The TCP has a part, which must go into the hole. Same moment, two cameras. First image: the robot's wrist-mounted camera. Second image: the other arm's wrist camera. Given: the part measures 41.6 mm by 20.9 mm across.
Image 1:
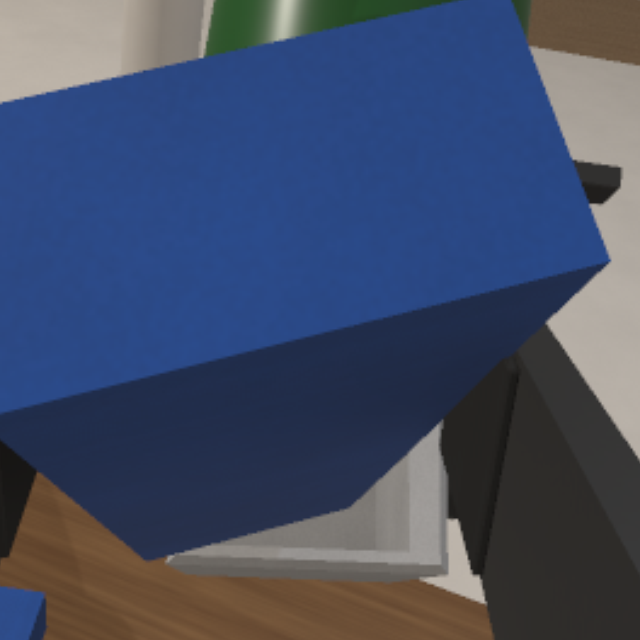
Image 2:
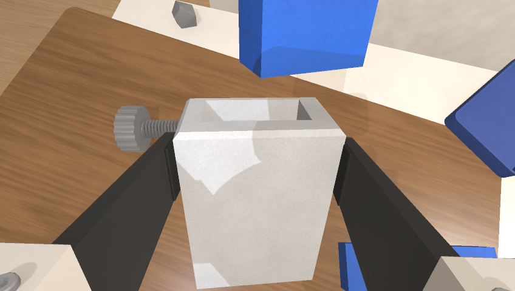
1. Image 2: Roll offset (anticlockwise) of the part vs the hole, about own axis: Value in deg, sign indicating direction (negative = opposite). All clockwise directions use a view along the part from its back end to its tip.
17
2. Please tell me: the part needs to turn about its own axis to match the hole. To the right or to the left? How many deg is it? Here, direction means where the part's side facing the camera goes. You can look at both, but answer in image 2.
17 degrees left
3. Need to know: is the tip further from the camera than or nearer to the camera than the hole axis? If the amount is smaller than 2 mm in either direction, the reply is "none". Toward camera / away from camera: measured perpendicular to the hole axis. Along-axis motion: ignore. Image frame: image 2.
further
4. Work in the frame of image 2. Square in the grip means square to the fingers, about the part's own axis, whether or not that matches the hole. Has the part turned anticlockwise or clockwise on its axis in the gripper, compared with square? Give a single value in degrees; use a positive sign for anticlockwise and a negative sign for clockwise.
17
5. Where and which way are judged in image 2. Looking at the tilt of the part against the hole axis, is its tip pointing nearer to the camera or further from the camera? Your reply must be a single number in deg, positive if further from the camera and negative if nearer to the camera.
1
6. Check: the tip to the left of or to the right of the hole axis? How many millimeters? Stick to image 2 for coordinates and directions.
16.6 mm right
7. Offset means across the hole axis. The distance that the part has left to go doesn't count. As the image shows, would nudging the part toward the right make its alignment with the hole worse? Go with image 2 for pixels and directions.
Yes
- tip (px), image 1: [235, 483]
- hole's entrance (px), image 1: [312, 498]
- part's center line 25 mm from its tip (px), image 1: [237, 465]
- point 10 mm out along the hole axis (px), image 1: [315, 493]
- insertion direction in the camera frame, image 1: [0.00, 0.26, 0.97]
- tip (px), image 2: [300, 64]
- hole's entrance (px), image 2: [255, 109]
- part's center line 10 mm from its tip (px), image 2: [303, 36]
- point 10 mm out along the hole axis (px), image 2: [255, 85]
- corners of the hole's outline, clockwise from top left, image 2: [205, 100], [298, 99], [312, 119], [200, 121]
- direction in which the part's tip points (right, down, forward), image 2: [-0.02, 0.84, 0.54]
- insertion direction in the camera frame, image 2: [-0.03, 0.86, 0.52]
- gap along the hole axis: 18.5 mm
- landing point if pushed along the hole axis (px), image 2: [295, 109]
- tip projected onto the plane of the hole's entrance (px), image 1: [235, 493]
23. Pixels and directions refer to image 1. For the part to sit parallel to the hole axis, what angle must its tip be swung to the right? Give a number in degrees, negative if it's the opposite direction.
1
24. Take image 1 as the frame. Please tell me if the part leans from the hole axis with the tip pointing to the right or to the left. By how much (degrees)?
1 degree left
